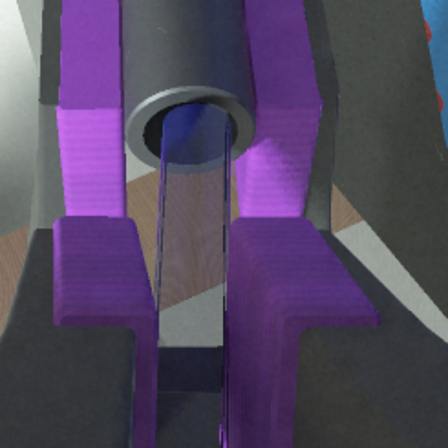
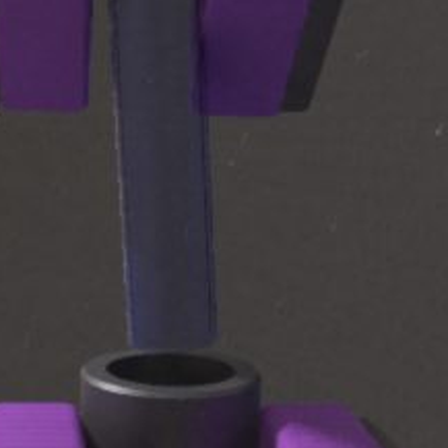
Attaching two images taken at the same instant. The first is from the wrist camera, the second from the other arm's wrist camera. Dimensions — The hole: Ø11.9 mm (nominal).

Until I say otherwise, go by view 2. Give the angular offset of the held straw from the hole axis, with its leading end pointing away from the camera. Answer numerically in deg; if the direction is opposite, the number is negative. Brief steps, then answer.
If it were straight, the held straw would be seen about 76° from end-on
It's seen about 74° from end-on
Its rear end leans 76 - 74 = 2° nearer to the camera, so its leading end points further from the camera
So: 2
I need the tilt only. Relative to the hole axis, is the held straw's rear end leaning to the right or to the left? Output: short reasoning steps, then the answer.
Leading end at (173, 340)
20 mm back along its center line: (162, 125)
If it were straight, that would be at (179, 123)
The difference has a component of 17.2 px to the left
At about 11.21 px/mm, that's 17.2 / 11.21 = 1.5 mm
Its rear end leans asin(1.5 / 20) = 4° that way, so its leading end points to the right
So: left
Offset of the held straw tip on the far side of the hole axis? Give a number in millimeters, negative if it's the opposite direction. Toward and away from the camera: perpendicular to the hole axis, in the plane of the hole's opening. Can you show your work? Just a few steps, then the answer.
View 2: leading end at (173, 340), hole at (170, 369)
View 1: leading end at (197, 126), hole at (190, 134)
Let g be the gap along the axis, d the offset away from view 2's camera, and s the offset to the right in view 2
s ≈ 0.2 mm
In view 2 it looks 2.7 mm out along the axis: 0.97 g + 0.26 d = 2.7
In view 1 it looks -0.9 mm out along the axis: 0.75 g - 0.65 d + 0.13 s = -0.9
Solving: g = 1.8 mm, d = 3.5 mm
So: 3.5
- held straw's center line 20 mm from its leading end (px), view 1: (192, 263)
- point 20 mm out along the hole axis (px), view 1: (200, 264)
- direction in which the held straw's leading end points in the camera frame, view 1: [0.10, -0.79, 0.60]
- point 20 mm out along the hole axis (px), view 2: (176, 147)
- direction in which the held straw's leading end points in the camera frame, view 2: [0.08, 0.96, 0.27]
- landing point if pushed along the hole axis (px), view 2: (172, 359)
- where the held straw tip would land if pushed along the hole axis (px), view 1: (196, 114)
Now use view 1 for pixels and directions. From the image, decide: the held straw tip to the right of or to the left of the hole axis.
right
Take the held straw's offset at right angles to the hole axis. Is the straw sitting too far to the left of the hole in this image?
No
